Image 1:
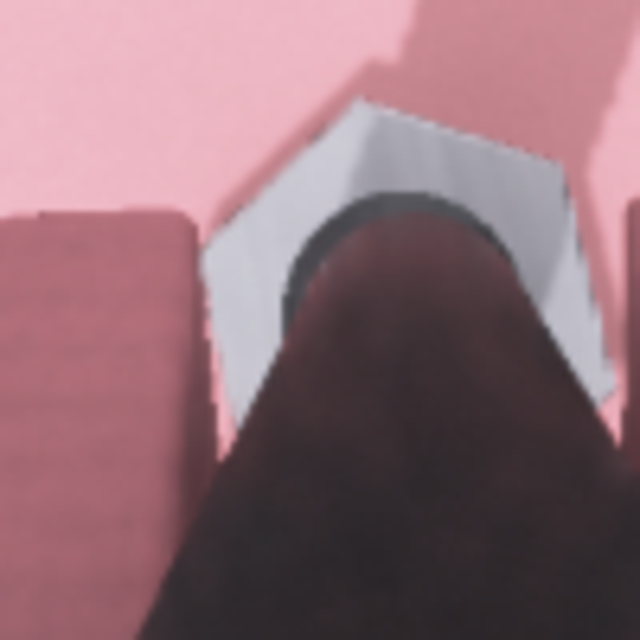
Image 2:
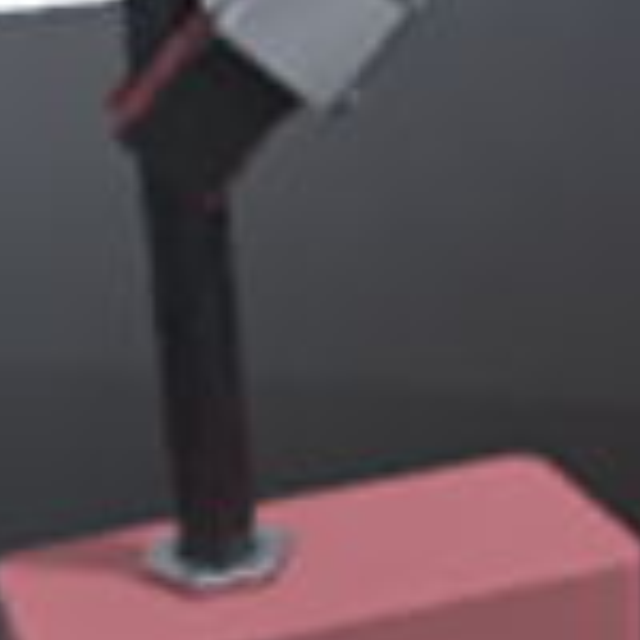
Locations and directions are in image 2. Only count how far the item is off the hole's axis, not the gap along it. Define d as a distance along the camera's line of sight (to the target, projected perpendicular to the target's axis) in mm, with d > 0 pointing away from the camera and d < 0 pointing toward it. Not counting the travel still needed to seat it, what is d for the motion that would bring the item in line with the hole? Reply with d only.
-1

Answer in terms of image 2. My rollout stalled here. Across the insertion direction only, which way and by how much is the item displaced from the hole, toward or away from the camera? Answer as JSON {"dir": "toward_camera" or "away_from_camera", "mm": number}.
{"dir": "away_from_camera", "mm": 1}
